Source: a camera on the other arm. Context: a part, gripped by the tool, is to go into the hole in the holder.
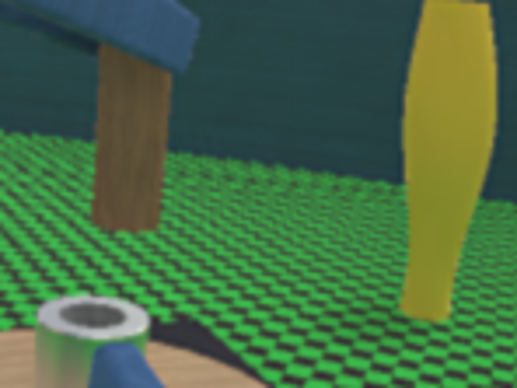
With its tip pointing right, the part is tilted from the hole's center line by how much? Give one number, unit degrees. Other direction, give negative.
-2
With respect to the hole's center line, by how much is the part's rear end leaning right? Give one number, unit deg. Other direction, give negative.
+2
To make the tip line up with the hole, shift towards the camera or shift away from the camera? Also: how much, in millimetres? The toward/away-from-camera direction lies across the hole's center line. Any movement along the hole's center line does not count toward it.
Can't tell exactly from this view: probably between 14.0 mm towards and 2.0 mm towards. I'd look again from closer, or from another side.
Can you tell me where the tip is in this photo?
(125, 222)
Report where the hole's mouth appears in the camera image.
(93, 315)
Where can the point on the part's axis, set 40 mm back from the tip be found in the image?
(134, 81)
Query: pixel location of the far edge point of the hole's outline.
(94, 303)
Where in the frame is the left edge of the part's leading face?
(90, 219)
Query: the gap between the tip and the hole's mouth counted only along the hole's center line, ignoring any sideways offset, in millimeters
26.6 mm
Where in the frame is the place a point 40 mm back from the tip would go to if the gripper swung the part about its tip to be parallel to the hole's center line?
(130, 80)
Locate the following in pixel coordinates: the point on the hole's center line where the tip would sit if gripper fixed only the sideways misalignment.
(98, 225)
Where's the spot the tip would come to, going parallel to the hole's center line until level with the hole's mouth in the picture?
(119, 310)
